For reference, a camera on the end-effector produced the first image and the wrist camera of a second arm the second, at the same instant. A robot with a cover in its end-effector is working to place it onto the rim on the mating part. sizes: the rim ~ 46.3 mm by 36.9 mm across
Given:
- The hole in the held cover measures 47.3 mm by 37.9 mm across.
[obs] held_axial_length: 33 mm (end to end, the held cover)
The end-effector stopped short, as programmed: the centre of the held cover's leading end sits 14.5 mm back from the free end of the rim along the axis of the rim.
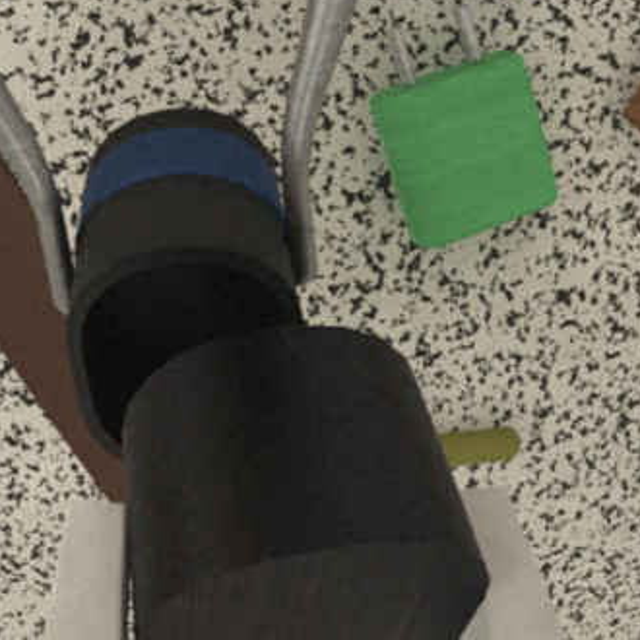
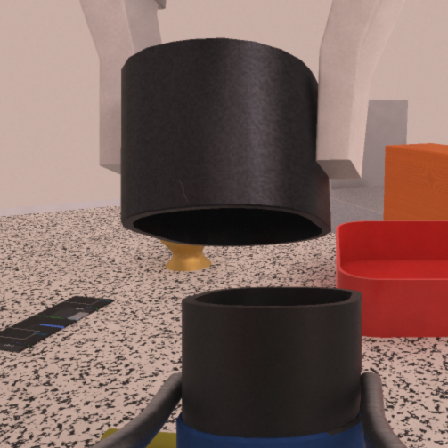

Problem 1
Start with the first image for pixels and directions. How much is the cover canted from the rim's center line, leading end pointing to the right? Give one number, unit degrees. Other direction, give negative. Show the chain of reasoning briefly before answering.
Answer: Leading end at (269, 449)
30 mm back along its center line: (305, 631)
If it were straight, that would be at (290, 616)
The difference has a component of 15.9 px to the right
At about 8.16 px/mm, that's 15.9 / 8.16 = 1.9 mm
Its rear end leans asin(1.9 / 30) = 4° that way, so its leading end points to the left
Answer: -4
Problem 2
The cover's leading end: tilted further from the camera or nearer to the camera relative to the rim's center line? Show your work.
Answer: If it were straight, the cover would be seen about 45° from end-on
It's seen about 53° from end-on
Its rear end leans 53 - 45 = 8° further from the camera, so its leading end points nearer to the camera
Answer: Nearer
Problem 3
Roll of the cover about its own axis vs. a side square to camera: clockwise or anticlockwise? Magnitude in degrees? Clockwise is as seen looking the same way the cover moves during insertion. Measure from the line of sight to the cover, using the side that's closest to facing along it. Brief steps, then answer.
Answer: Across its leading end, its midline runs from (123, 459) to (406, 435)
Square to the camera, that would run from (127, 476) to (409, 417)
So it's rolled about 12° clockwise
Answer: Clockwise, 12°
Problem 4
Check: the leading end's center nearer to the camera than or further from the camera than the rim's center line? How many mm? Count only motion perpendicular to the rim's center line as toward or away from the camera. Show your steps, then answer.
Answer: The first image: leading end at (269, 449), rim at (189, 372)
The second image: leading end at (235, 230), rim at (278, 295)
Let g be the gap along the axis, d the offset away from the first image's camera, and s the offset to the right in the first image
s ≈ 11.0 mm
In the first image it looks 12.0 mm out along the axis: 0.63 g + 0.78 d - 0.05 s = 12.0
In the second image it looks 15.1 mm out along the axis: 1.0 g + 0.1 d + 0.02 s = 15.1
Solving: g = 14.4 mm, d = 4.4 mm
Answer: Further, 4.4 mm
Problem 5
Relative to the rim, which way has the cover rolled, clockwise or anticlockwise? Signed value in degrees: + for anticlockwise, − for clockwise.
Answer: -6
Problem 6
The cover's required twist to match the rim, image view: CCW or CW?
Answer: CCW
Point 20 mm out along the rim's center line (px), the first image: (192, 462)
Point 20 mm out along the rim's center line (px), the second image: (278, 205)
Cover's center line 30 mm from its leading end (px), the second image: (232, 106)
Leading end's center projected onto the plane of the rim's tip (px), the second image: (234, 292)
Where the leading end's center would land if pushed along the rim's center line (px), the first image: (260, 387)
